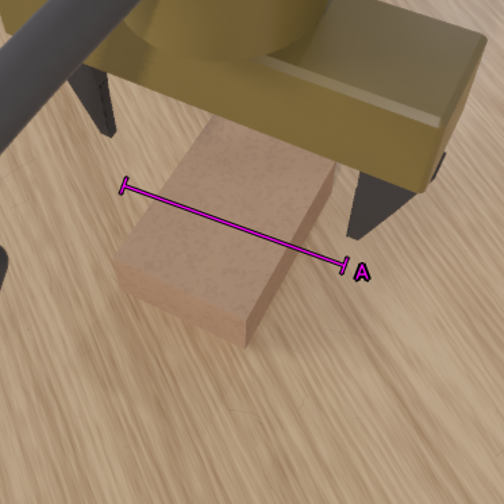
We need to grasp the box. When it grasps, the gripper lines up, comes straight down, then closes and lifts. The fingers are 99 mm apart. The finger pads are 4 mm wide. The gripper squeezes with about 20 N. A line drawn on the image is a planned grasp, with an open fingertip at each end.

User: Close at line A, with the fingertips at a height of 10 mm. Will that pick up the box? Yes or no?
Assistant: Yes
